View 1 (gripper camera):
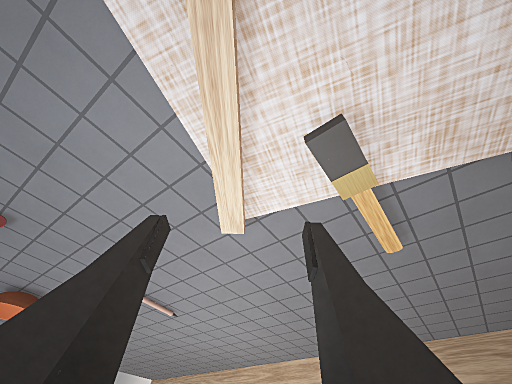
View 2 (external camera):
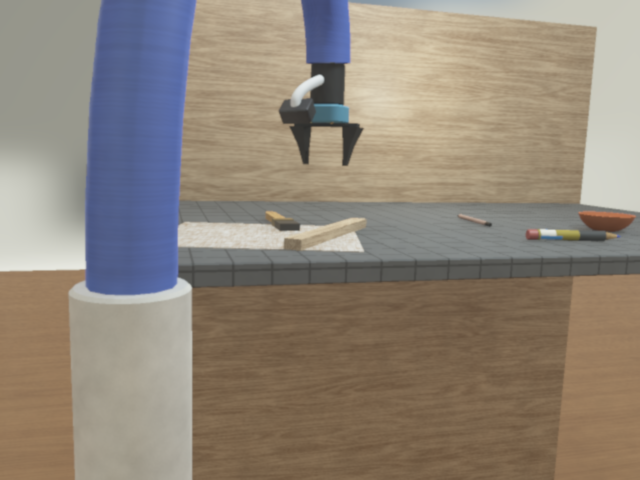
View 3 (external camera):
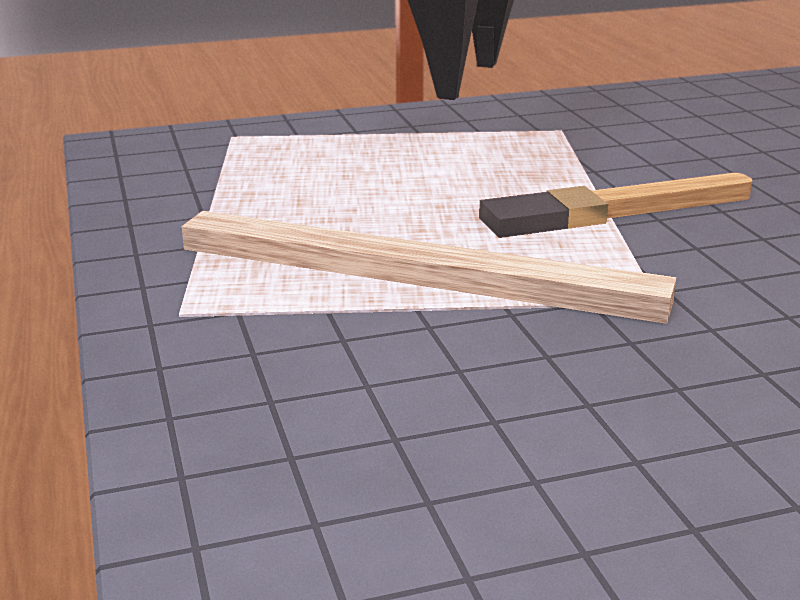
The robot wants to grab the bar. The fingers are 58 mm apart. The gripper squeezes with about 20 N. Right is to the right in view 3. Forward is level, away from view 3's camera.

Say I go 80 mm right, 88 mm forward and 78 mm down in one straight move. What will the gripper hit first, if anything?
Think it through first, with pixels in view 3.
Path of the gripper's tip: [468, 81] to [585, 164]
Height above the table: 105 mm to 27 mm
Nothing is in the way.
Answer: Nothing
